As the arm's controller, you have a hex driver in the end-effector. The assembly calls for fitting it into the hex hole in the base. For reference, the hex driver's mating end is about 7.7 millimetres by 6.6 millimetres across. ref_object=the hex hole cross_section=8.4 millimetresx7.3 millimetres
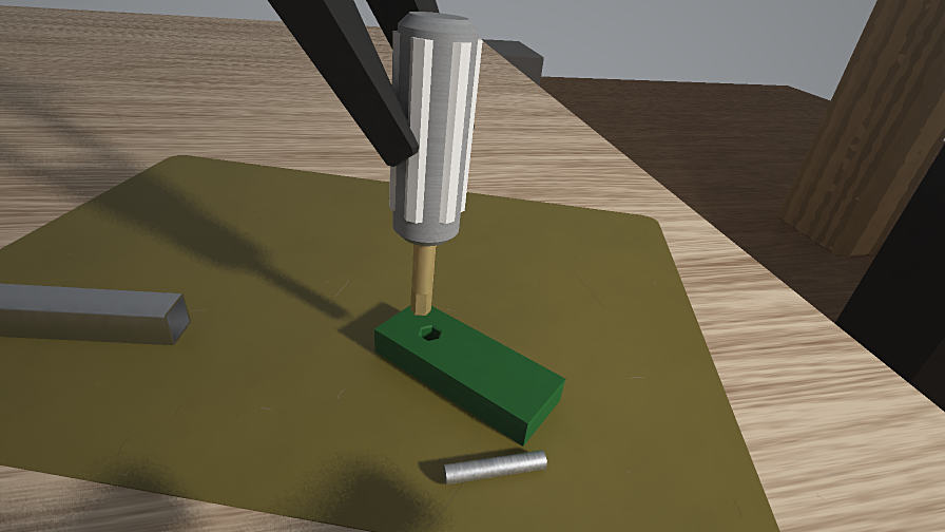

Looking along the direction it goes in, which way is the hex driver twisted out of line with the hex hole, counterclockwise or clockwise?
It's twisted 21° clockwise out of line.
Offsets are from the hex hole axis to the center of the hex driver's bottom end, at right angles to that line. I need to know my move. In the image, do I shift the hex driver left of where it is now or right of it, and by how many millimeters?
Right of it, 4.0 mm
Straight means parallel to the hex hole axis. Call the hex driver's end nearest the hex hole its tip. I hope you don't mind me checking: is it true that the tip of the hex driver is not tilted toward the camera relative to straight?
No
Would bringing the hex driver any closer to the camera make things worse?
Yes
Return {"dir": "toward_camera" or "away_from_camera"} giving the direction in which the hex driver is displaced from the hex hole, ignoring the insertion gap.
{"dir": "toward_camera"}
